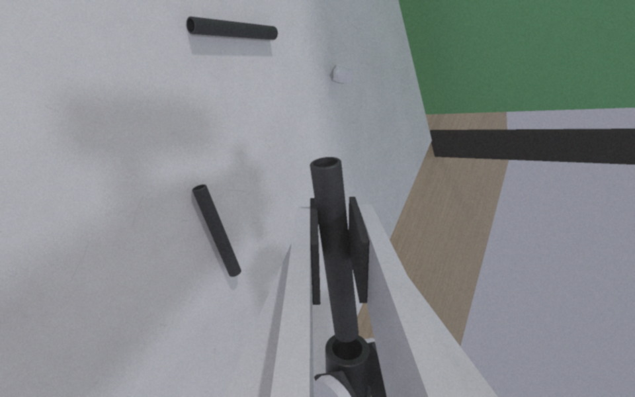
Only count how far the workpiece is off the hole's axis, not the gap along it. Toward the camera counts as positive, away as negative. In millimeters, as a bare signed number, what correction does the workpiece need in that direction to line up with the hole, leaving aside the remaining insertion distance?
-1.6

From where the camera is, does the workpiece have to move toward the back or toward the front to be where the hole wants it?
back

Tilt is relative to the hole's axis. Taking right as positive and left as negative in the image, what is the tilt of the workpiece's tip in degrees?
5°

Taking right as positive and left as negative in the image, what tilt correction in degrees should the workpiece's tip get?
-5°

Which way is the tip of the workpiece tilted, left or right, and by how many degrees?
Right, 5 degrees

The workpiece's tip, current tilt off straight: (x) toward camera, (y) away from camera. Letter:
y

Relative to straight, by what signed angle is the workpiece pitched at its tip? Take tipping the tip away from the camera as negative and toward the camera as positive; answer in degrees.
-5°

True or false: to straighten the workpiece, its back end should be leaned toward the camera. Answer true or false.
false
